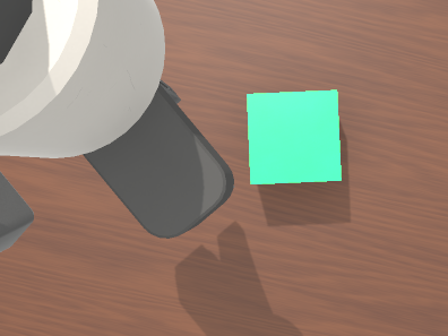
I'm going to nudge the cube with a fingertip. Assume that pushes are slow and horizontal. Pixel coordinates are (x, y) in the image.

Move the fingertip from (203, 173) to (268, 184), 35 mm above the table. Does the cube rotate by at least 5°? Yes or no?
Yes

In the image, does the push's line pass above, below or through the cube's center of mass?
Below it
